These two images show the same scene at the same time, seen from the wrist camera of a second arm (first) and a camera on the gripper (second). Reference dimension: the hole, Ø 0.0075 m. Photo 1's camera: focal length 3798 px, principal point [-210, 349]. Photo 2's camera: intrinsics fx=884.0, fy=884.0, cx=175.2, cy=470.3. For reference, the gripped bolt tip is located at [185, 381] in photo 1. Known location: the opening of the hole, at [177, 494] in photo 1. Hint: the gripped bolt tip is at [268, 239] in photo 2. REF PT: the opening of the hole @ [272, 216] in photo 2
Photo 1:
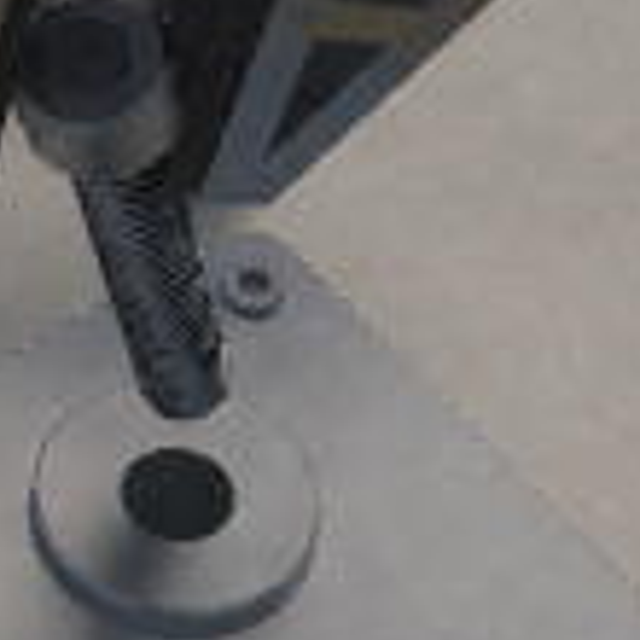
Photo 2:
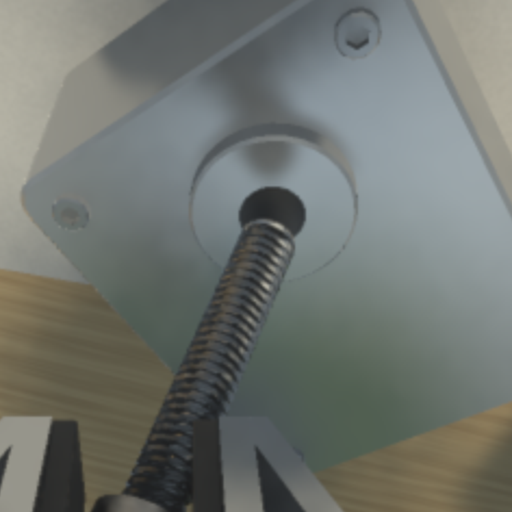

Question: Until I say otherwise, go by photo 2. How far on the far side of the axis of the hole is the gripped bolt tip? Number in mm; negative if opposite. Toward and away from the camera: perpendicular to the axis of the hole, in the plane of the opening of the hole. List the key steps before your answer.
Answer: Photo 2: tip at [268, 239], hole at [272, 216]
Photo 1: tip at [185, 381], hole at [177, 494]
Let g be the gap along the axis, d the offset away from photo 2's camera, and s the offset to the right in photo 2
s ≈ -0.3 mm
In photo 2 it looks 2.3 mm out along the axis: 0.55 g + 0.84 d = 2.3
In photo 1 it looks 7.0 mm out along the axis: 0.6 g - 0.77 d + 0.21 s = 7.0
Solving: g = 8.3 mm, d = -2.7 mm
Final answer: -2.7

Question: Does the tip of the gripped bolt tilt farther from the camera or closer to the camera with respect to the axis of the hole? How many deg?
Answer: 11° closer

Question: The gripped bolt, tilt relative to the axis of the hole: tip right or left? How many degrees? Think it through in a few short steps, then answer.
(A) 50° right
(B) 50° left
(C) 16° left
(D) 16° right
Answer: Tip at [268, 239]
30 mm back along its center line: [164, 480]
If it were straight, that would be at [258, 457]
The difference has a component of 96.7 px left
At about 11.89 px/mm, that's 96.7 / 11.89 = 8.1 mm
Its back end leans asin(8.1 / 30) = 16° that way, so its tip points right
Final answer: D
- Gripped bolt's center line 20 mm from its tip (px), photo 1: [140, 231]
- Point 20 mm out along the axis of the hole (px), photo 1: [219, 298]
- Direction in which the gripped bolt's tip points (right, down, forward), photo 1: [0.22, 0.44, 0.87]
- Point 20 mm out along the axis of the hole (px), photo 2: [267, 334]
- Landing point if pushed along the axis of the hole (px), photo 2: [270, 194]
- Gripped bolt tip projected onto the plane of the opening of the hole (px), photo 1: [169, 460]

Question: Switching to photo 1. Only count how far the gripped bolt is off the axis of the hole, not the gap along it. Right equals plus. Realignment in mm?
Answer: 1.0 mm

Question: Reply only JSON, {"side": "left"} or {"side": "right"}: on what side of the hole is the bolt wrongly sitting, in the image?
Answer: {"side": "left"}
